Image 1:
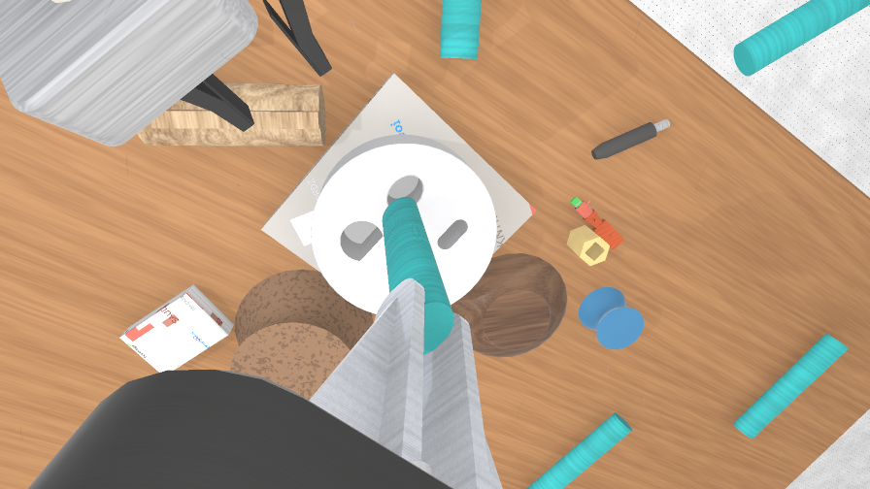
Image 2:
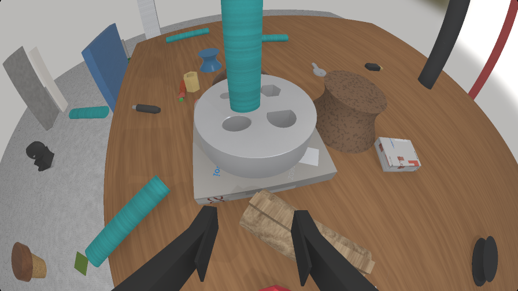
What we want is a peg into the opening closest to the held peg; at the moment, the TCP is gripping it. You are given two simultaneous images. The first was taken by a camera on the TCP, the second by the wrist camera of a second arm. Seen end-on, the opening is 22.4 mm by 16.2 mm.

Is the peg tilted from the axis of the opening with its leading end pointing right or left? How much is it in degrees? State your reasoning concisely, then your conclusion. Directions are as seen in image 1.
Leading end at x=399, y=214
50 mm back along its center line: x=408, y=254
If it were straight, that would be at x=406, y=252
The difference has a component of 1.5 px right
At about 2.42 px/mm, that's 1.5 / 2.42 = 0.6 mm
Its tail end leans asin(0.6 / 50) = 1° that way, so its leading end points left
Final answer: 1 degree left
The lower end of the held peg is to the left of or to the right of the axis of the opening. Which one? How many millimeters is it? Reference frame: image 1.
5.0 mm left
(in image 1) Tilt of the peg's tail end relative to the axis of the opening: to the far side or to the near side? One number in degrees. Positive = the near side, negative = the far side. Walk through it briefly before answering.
If it were straight, the peg would be seen about 19° from end-on
It's seen about 20° from end-on
Its tail end leans 20 - 19 = 1° to the far side, so its leading end points to the near side
Final answer: -1
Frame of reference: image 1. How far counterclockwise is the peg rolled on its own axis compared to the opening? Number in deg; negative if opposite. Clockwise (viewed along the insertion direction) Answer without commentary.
1
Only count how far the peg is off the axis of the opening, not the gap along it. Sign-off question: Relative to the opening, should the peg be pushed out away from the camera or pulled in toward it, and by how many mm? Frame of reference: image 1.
In toward the camera, 5.9 mm
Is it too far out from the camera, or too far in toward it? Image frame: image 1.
Too far out from the camera, 5.9 mm.
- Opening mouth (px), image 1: x=405, y=194
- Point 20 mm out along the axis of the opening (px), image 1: x=407, y=205
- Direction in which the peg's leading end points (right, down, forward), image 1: [-0.14, -0.39, 0.91]
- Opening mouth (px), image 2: x=236, y=122
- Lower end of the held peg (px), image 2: x=245, y=105
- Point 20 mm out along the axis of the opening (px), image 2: x=234, y=102
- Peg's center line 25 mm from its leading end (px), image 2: x=244, y=75
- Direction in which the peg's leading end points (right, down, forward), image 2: [-0.02, 0.62, 0.79]
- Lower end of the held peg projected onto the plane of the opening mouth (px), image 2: x=245, y=119
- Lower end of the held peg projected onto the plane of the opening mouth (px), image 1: x=398, y=206
